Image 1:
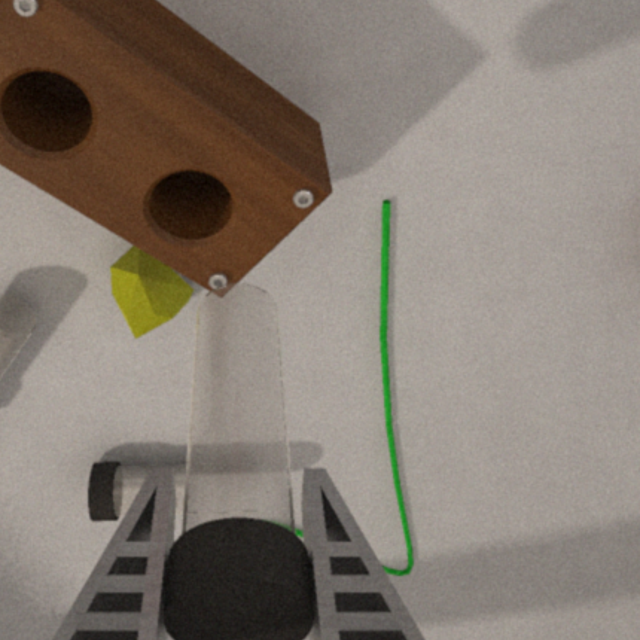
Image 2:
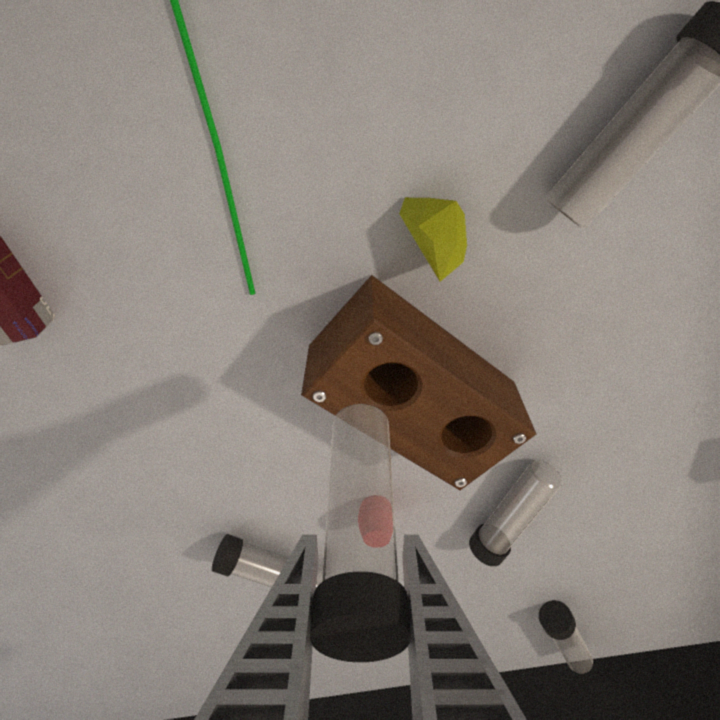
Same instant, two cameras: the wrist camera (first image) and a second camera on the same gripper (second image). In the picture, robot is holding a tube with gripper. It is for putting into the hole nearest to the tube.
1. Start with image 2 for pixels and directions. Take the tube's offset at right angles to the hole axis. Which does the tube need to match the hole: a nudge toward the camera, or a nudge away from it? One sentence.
It needs a nudge away from the camera.
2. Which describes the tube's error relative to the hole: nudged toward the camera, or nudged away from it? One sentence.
It's nudged toward the camera.
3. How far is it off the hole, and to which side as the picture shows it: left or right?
11.8 mm to the left
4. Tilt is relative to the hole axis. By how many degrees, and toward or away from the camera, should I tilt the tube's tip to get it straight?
1.7 degrees, away from the camera.
